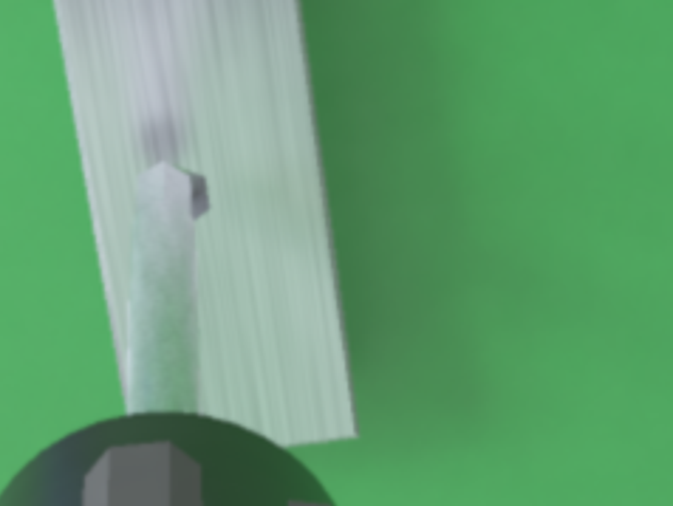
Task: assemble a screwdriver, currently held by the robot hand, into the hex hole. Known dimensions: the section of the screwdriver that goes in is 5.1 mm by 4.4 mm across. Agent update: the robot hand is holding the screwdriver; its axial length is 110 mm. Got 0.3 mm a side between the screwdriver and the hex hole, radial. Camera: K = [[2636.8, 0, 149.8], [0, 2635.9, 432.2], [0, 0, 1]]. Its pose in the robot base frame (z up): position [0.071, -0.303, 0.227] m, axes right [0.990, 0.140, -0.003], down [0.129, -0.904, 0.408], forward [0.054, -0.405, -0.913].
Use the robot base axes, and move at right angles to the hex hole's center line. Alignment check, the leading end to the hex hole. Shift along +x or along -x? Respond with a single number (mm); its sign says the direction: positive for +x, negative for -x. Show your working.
Move right ≈ 1.3 mm, along [0.99, 0.15, 0.00]
Move farther from the camera ≈ 2.9 mm, along [0.15, -0.99, 0.00]
x: 1.3 × 0.99 + 2.9 × 0.15 = 1.7 mm
Final answer: 1.7
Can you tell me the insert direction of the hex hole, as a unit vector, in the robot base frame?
[0.00, 0.00, -1.00]
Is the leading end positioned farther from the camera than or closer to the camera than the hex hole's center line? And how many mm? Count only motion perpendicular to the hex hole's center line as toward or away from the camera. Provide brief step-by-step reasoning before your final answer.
Leading end at (163, 189), hex hole at (178, 197)
Gap along the axis ≈ 6.5 mm
Pushed straight in, it lands at (163, 164)
Its miss has a component of 32.7 px closer to the camera
Scale that way ≈ 11.15 px/mm
Offset = 32.7 / 11.15 = 2.9 mm
Final answer: Closer, 2.9 mm
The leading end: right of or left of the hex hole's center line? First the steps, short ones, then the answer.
Leading end at (163, 189), hex hole at (178, 197)
Gap along the axis ≈ 6.5 mm
Pushed straight in, it lands at (163, 164)
Its miss has a component of 15.5 px left
Scale that way ≈ 11.72 px/mm
Offset = 15.5 / 11.72 = 1.3 mm
Final answer: Left
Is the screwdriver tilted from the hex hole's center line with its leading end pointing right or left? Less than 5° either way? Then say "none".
none
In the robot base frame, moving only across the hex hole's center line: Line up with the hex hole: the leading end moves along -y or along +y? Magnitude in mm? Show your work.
Move right ≈ 1.3 mm, along [0.99, 0.15, 0.00]
Move farther from the camera ≈ 2.9 mm, along [0.15, -0.99, 0.00]
y: 1.3 × 0.15 + 2.9 × -0.99 = -2.7 mm
Final answer: -y, 2.7 mm
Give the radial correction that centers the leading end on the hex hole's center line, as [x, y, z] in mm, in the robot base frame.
[1.8, -2.7, 0.0]
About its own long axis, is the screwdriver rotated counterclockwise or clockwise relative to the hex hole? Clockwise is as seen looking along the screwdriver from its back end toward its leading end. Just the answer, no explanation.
Clockwise
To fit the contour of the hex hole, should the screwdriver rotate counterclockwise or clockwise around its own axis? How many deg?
Counterclockwise, 10°
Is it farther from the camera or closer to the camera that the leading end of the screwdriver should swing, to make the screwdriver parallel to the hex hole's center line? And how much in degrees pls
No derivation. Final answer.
0°
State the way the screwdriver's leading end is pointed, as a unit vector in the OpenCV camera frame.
[0.00, -0.41, 0.91]
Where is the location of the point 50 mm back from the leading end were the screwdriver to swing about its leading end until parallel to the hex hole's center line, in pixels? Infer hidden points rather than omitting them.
(163, 436)
